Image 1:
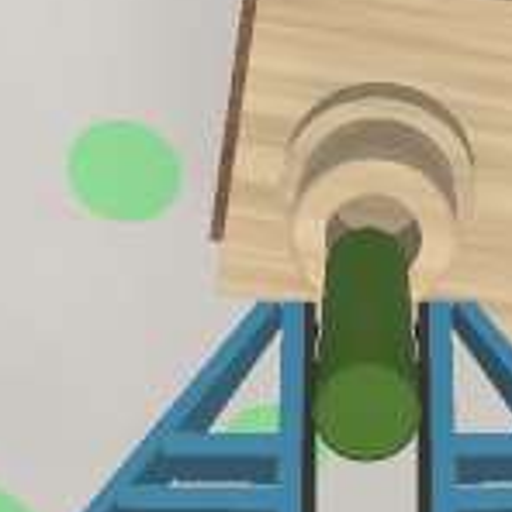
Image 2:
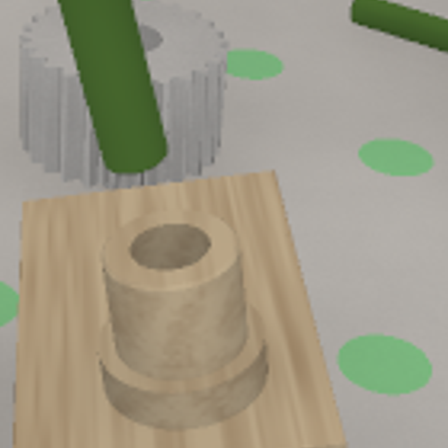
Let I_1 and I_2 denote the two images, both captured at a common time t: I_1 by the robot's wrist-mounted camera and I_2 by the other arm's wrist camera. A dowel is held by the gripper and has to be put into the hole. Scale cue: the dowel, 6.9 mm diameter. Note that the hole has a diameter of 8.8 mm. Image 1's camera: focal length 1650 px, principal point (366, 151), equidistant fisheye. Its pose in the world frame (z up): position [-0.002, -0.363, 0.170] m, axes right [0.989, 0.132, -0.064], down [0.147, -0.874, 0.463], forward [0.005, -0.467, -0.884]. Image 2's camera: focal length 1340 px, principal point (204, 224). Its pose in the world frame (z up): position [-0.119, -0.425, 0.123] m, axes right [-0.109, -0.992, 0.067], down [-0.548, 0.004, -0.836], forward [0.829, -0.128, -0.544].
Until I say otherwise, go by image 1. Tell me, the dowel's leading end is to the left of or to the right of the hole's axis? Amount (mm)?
0.3 mm left

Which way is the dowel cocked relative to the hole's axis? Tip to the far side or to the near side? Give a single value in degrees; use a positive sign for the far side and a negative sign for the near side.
6

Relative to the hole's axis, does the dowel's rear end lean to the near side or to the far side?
Near side

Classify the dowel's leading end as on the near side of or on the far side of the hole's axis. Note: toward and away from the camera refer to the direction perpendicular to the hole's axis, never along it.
Near side

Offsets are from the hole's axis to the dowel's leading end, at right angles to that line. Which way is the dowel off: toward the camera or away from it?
Toward the camera, 2.3 mm.

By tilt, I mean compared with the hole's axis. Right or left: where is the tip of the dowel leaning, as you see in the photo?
left

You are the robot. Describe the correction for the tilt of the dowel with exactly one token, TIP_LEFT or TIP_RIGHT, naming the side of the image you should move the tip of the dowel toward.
TIP_RIGHT
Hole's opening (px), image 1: (372, 239)
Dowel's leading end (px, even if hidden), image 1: (366, 265)
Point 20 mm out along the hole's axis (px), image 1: (363, 332)
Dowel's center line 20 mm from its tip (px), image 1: (366, 345)
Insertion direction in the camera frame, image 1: [0.04, -0.32, 0.95]
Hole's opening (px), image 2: (170, 246)
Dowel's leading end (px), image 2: (137, 159)
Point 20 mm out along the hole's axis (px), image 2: (149, 82)
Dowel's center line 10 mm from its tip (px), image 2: (114, 73)
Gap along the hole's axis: 11.6 mm
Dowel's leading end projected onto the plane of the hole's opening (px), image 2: (149, 251)
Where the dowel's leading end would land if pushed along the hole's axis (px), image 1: (371, 215)

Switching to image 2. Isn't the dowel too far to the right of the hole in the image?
No

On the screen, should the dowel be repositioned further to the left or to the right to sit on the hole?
It should be repositioned further to the right.

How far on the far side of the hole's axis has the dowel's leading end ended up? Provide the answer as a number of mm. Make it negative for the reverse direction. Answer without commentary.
-0.4
